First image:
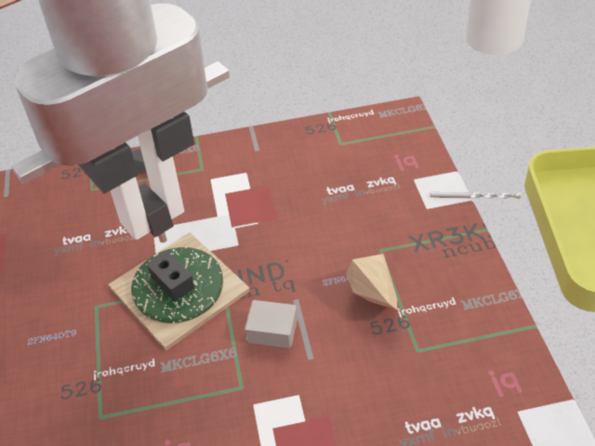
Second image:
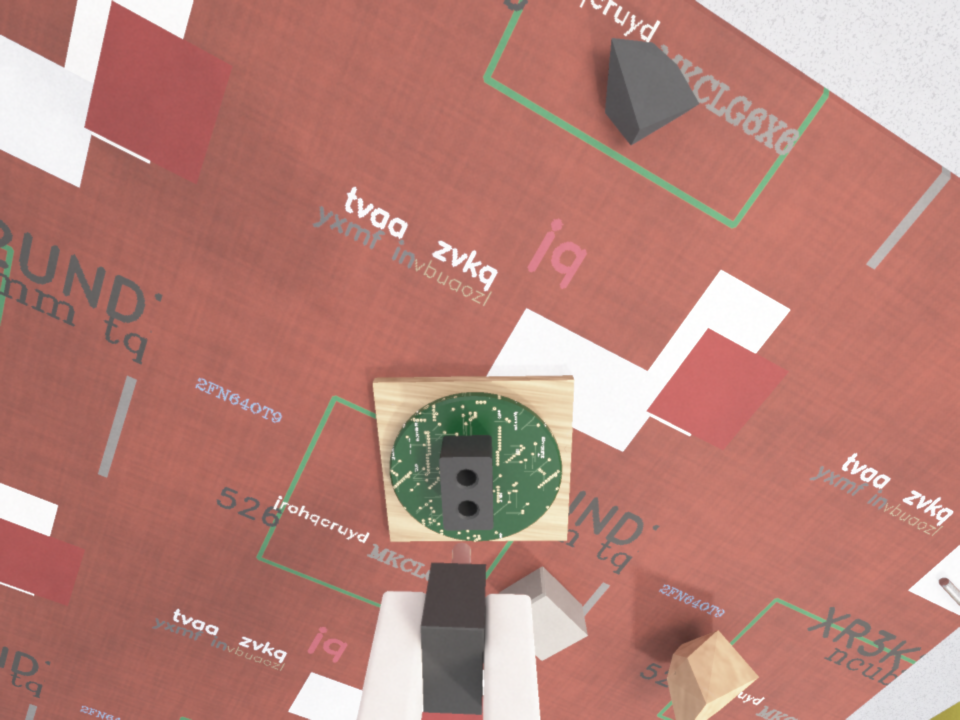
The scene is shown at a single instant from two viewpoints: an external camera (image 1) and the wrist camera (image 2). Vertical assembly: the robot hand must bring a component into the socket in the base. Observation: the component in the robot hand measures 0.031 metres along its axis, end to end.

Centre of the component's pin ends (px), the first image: (158, 234)
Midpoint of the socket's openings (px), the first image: (168, 269)
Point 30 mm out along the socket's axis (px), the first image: (160, 238)
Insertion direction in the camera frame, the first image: [0.06, 0.67, 0.74]
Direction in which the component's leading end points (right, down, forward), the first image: [0.10, 0.68, 0.73]
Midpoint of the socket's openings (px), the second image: (467, 494)
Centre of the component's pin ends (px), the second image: (461, 568)
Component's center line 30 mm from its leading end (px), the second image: (452, 668)
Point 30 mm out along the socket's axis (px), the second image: (462, 563)
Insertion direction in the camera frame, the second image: [0.02, -0.39, 0.92]
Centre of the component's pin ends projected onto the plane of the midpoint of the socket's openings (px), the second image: (466, 491)
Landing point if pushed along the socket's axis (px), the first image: (167, 268)
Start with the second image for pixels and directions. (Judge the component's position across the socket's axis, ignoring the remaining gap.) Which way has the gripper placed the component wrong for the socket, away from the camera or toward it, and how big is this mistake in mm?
Toward the camera, 1.1 mm.
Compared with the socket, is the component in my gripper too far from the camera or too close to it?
It's too close to the camera.
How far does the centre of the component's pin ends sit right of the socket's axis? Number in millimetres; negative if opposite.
-0.1
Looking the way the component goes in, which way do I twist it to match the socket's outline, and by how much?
Counterclockwise, 2°
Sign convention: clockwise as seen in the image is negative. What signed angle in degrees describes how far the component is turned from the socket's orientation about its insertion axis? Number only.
-2
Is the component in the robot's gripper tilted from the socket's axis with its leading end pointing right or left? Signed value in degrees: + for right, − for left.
1
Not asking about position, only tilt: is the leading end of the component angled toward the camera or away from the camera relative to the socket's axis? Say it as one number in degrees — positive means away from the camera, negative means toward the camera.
2
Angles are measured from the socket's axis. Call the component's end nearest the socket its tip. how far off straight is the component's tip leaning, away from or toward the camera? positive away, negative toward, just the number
+2°
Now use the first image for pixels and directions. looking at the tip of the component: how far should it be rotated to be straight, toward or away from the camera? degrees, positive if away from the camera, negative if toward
+2°
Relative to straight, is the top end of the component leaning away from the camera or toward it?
It leans 2 degrees away from the camera.
